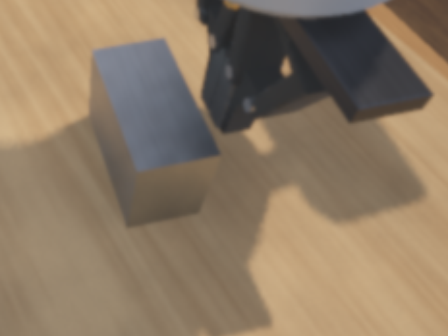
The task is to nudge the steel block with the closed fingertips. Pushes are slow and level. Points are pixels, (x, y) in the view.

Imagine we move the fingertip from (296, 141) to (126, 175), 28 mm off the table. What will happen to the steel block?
It slides, and turns clockwise by about 55° (seen from above).
